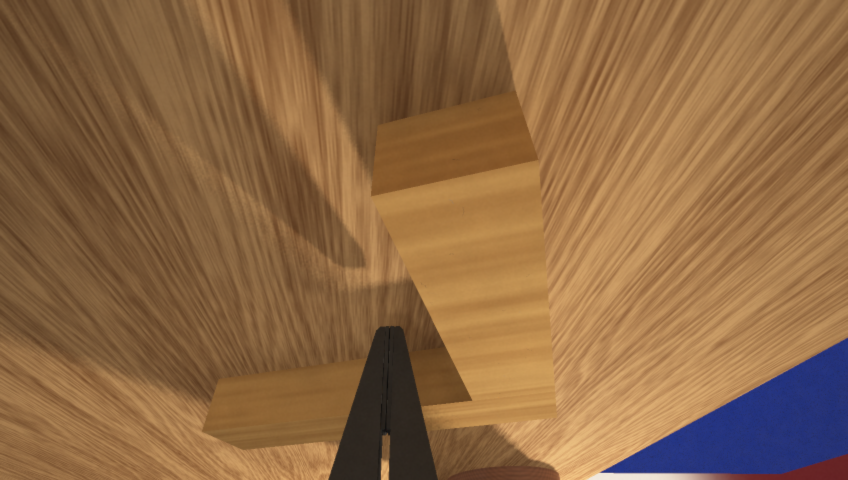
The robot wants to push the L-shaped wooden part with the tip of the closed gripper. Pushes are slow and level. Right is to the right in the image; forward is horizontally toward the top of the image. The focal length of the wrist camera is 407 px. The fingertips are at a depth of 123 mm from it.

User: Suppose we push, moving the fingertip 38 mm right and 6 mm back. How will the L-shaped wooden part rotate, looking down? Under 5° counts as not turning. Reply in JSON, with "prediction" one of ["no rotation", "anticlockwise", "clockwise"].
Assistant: {"prediction": "clockwise"}
